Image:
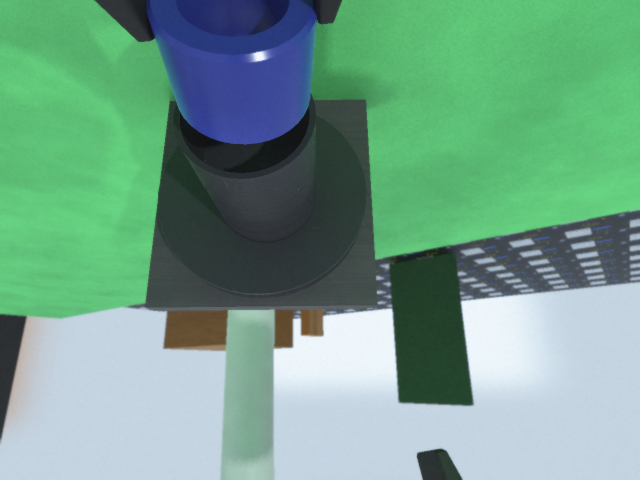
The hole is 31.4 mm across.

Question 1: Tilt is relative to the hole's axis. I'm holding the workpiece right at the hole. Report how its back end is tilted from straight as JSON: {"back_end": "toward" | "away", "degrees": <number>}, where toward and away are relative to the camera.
{"back_end": "away", "degrees": 5}

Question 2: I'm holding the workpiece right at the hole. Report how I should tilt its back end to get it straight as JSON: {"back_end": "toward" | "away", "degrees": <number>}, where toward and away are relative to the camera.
{"back_end": "toward", "degrees": 5}

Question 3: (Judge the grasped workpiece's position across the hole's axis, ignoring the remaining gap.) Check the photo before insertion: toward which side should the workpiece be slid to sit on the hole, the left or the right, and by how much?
The left, 1.3 mm

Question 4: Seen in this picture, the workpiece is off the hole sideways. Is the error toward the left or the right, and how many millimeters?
Toward the right, 1.3 mm

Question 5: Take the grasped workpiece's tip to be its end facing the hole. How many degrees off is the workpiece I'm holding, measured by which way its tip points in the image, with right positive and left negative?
-6°

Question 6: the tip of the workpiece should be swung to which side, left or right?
right
